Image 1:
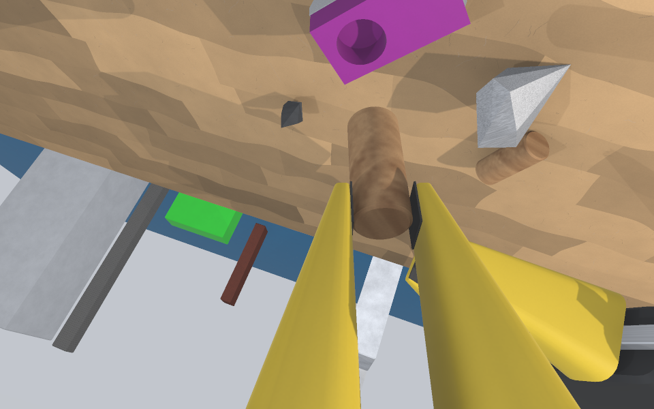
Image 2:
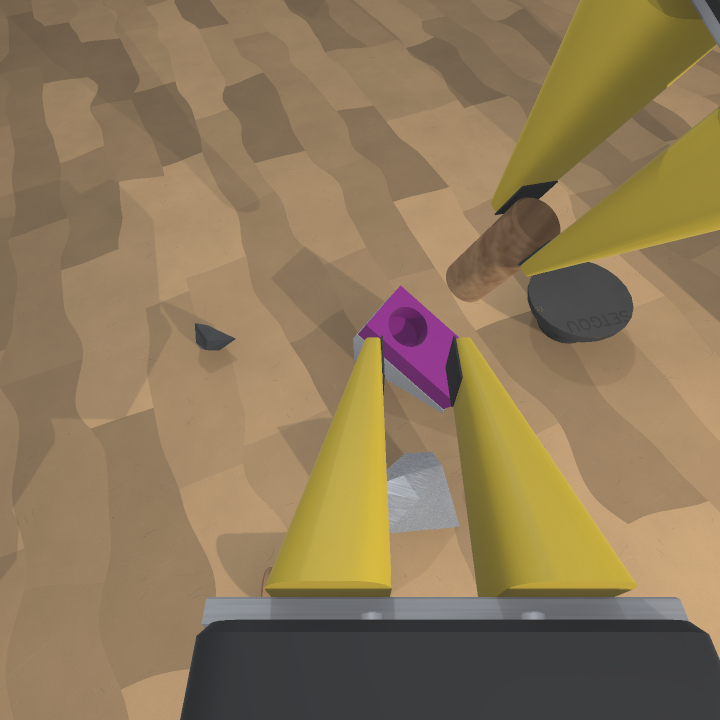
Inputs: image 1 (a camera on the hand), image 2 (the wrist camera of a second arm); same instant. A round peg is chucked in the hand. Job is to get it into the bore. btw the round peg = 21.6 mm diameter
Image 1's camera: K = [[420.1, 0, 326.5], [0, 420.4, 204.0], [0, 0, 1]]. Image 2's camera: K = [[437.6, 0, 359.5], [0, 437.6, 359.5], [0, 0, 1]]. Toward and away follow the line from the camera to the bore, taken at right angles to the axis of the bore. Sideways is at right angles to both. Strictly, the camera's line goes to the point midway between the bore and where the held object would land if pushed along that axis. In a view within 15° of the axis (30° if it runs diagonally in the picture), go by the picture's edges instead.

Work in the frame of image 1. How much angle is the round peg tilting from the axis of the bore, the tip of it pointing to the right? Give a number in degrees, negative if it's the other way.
0
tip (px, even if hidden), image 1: x=372, y=124
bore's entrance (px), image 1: x=361, y=43
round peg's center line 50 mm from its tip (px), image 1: x=381, y=220
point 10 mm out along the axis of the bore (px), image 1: x=362, y=54
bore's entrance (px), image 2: x=408, y=326
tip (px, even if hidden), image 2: x=464, y=282
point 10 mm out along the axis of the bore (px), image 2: x=415, y=320
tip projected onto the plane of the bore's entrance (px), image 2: x=410, y=328
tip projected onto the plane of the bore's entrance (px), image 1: x=364, y=42

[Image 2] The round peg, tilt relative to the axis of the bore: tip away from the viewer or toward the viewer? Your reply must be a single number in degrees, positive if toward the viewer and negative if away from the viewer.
0
